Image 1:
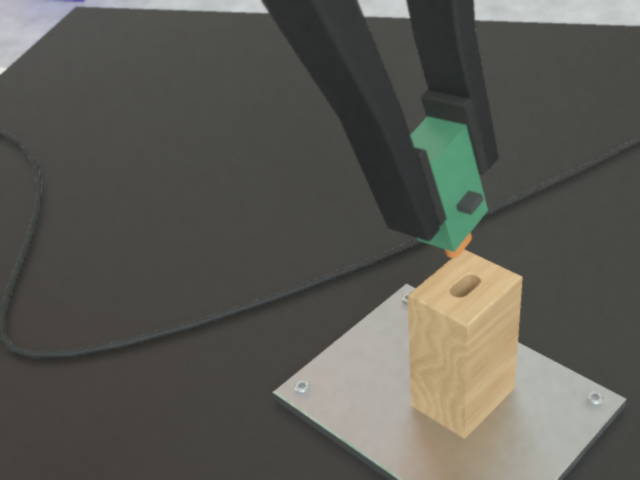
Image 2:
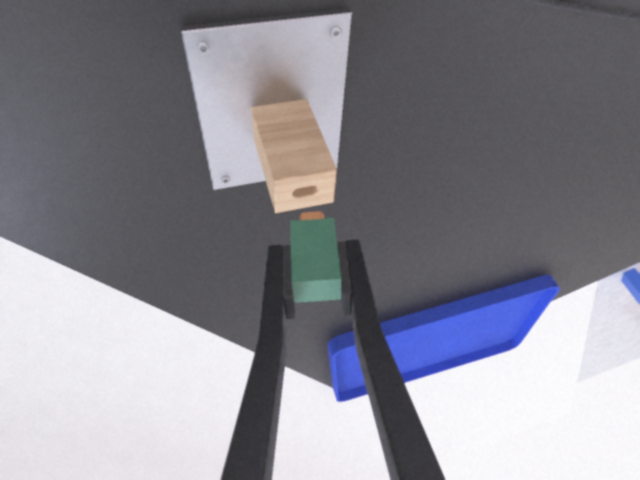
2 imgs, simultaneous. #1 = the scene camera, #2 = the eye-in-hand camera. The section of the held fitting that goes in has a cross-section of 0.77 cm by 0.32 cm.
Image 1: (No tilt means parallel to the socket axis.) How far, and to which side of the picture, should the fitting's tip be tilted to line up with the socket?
12° to the left
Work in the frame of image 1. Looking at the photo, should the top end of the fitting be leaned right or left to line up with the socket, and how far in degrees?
Right, 12°
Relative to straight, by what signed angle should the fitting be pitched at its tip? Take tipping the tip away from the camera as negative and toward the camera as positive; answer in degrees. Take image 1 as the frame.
+7°
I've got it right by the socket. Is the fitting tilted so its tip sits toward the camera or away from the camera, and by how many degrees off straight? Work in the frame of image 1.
Tip away from the camera, 7°
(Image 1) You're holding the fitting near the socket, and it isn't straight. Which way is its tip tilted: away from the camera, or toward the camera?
away
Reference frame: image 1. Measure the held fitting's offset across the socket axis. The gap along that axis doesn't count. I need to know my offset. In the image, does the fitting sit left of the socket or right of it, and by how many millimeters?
Left of it, 1.5 mm
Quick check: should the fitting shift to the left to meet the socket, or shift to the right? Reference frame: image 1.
It should shift to the right.
